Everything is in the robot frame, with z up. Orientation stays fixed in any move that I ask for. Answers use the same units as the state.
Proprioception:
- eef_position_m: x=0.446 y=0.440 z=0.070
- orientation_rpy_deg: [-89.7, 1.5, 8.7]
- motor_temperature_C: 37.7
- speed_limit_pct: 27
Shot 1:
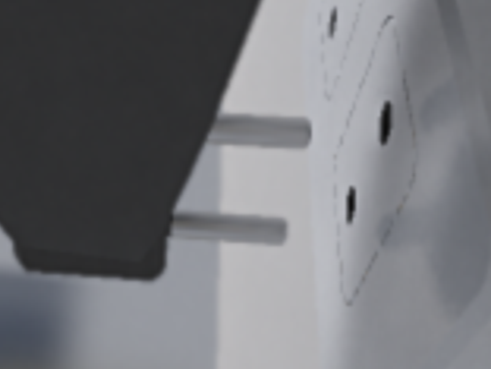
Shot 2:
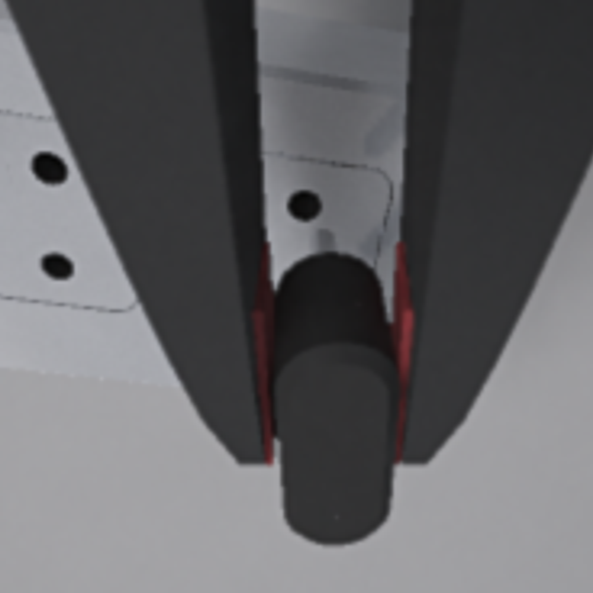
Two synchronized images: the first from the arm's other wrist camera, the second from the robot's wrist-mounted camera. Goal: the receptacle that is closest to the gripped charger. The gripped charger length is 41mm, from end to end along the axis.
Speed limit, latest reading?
27%

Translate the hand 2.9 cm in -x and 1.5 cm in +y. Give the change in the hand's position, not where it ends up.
x=-0.029 y=0.015 z=0.000
